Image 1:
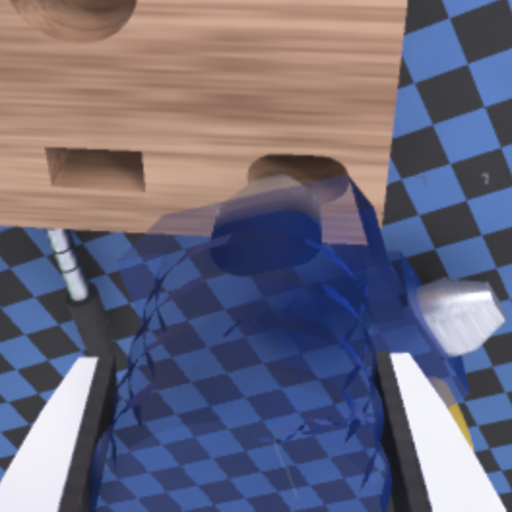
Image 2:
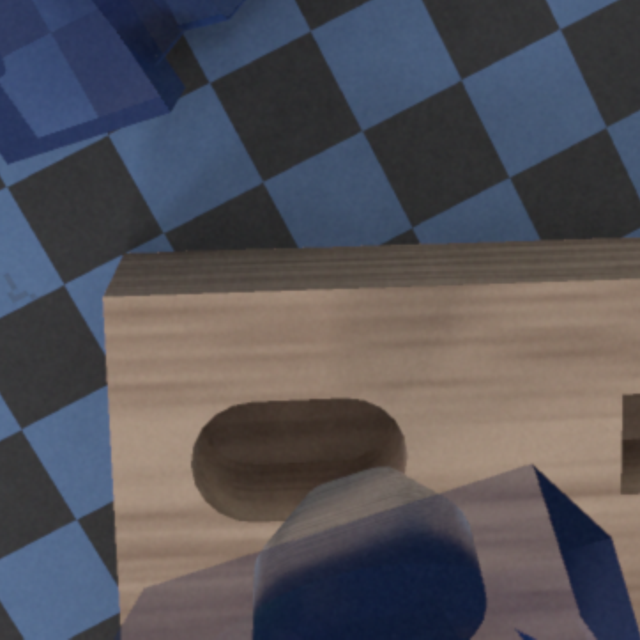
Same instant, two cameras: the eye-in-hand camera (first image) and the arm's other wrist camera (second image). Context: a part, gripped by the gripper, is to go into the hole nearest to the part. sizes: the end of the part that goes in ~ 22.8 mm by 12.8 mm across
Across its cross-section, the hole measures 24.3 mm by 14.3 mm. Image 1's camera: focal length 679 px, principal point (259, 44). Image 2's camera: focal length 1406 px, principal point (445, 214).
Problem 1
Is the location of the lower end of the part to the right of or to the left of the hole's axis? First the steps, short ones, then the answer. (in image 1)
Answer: Tip at (271, 190), hole at (298, 179)
Gap along the axis ≈ 7.2 mm
Pushed straight in, it lands at (273, 170)
Its miss has a component of 25.4 px left
Scale that way ≈ 4.23 px/mm
Offset = 25.4 / 4.23 = 6.0 mm
Answer: left
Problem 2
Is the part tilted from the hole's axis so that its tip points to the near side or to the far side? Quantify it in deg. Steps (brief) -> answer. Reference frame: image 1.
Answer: If it were straight, the part would be seen about 40° from end-on
It's seen about 30° from end-on
Its back end leans 40 - 30 = 10° to the near side, so its tip points to the far side
Answer: 10 degrees to the far side
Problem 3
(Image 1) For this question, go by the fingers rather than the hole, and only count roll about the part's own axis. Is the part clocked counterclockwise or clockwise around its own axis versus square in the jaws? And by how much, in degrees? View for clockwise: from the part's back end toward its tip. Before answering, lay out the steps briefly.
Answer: Across its tip, its midline runs from (246, 196) to (296, 185)
Square in the fingers, that would run from (245, 189) to (297, 191)
So it's rolled about 17° counterclockwise
Answer: 17 degrees counterclockwise
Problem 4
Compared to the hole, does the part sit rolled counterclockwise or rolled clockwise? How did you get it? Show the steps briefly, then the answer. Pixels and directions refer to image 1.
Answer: Across its tip, its midline runs from (246, 196) to (296, 185)
Matched to the hole, that would run from (245, 189) to (297, 192)
So it's rolled about 17° counterclockwise
Answer: counterclockwise
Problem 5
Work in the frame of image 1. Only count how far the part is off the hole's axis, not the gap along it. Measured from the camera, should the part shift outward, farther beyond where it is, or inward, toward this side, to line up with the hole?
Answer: Outward
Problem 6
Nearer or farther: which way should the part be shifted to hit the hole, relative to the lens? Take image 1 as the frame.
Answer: Farther
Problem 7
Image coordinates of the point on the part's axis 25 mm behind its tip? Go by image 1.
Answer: (263, 256)
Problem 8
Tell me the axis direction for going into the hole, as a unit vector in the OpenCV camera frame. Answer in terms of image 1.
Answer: [0.07, -0.47, 0.88]
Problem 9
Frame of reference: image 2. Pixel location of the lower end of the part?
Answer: (356, 501)
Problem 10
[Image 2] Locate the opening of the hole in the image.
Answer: (300, 460)
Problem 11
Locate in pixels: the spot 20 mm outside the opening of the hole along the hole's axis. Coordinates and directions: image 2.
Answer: (303, 534)
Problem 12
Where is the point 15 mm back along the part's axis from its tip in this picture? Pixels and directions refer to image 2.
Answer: (366, 585)
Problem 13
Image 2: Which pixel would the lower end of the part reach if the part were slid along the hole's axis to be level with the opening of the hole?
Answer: (353, 476)
